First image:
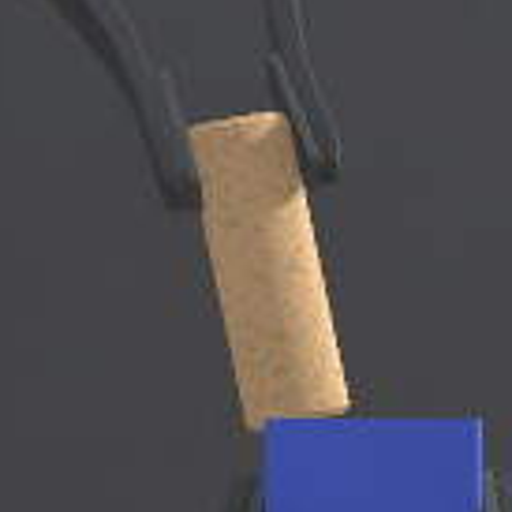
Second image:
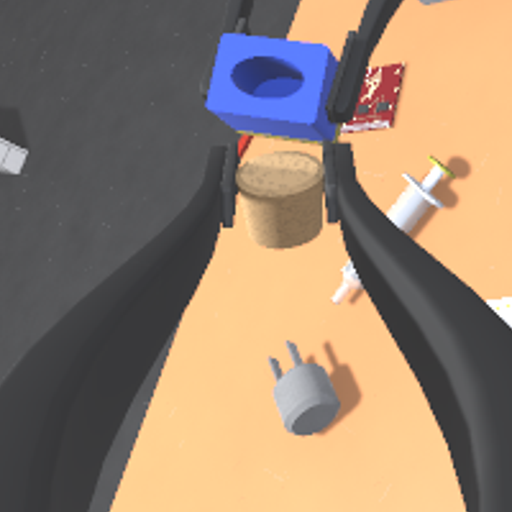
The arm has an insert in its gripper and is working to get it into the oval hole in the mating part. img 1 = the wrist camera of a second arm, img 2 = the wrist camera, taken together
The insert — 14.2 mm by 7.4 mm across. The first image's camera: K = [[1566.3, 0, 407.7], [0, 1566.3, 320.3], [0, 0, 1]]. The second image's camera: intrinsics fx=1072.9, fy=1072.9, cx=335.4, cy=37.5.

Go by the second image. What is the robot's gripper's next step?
Swing the insert's tail end 13° to the left and 5° toward the bottom of the picture, pivoting on its tip. Turn it 19° clockwise, as seen from its tail end. Move the insert 4.9 mm to the left and 31.6 mm toward the top of the picture. Then push it straight in.

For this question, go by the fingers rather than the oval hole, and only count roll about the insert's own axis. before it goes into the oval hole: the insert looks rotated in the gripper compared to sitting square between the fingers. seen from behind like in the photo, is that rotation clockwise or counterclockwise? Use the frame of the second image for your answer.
counterclockwise
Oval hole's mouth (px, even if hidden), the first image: (375, 422)
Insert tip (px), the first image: (299, 422)
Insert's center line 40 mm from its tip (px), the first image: (236, 126)
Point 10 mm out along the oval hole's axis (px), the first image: (375, 334)
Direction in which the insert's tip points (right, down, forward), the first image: [0.21, 0.98, 0.01]
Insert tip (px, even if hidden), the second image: (285, 230)
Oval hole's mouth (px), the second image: (267, 77)
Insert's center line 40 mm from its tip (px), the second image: (279, 173)
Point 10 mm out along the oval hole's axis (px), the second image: (253, 63)
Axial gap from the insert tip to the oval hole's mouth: 1.6 mm
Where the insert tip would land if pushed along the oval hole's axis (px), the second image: (287, 231)
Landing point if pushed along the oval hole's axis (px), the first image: (299, 434)
